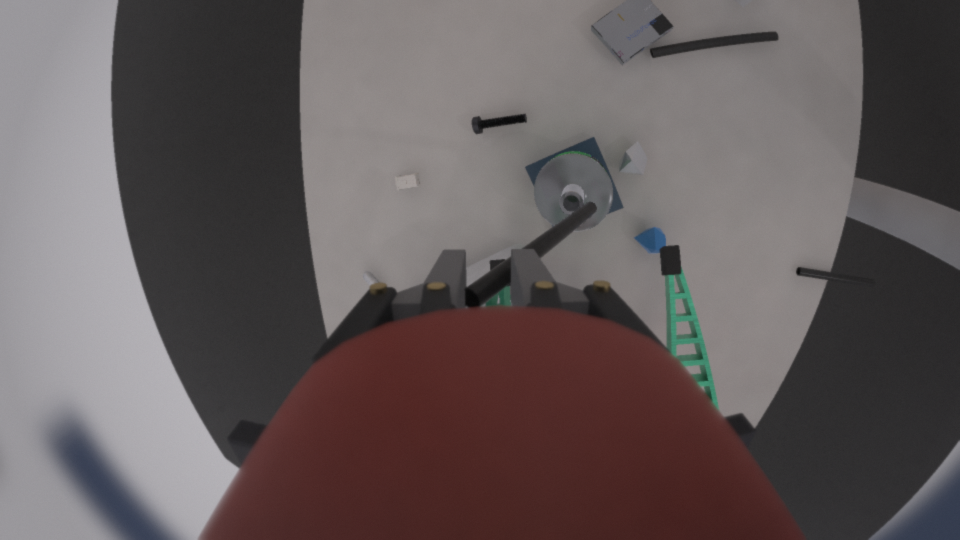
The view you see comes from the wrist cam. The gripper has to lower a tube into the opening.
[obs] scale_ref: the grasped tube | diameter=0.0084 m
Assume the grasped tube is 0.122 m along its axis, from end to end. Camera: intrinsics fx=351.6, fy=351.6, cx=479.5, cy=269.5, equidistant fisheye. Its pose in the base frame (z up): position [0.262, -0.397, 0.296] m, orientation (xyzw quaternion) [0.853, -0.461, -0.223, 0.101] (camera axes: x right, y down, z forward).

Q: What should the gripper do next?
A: Swing the tube's tail end 19° right and 5° up in the image, pivoting on its tip. Move the tube 12.2 mm left and 0.9 mm up in the image. Then guide it straight in.
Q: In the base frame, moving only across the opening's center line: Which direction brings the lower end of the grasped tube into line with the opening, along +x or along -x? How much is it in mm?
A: 5.3 mm -x
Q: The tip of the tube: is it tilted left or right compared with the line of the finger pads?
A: right
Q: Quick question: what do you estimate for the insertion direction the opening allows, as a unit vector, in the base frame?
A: [0.00, 0.00, -1.00]
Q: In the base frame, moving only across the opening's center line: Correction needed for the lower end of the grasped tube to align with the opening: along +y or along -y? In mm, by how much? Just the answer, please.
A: 11.1 mm +y
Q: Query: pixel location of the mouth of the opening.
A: (571, 203)
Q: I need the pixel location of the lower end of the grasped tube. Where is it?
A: (590, 208)
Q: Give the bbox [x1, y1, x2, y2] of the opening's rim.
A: [563, 195, 579, 211]
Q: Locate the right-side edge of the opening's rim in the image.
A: (579, 204)
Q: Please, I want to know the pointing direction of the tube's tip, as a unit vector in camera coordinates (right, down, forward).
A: [0.58, -0.39, 0.71]
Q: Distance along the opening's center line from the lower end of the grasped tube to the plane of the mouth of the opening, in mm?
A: Unclear when looking along the axis: about 0 to 13 mm. A look from the side would help.
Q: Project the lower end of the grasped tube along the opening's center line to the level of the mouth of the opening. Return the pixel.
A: (590, 206)
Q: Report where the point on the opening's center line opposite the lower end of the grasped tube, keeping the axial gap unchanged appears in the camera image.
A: (571, 204)
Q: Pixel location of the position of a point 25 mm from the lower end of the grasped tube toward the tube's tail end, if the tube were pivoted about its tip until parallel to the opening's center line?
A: (591, 217)
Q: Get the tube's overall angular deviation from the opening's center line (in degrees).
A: 20
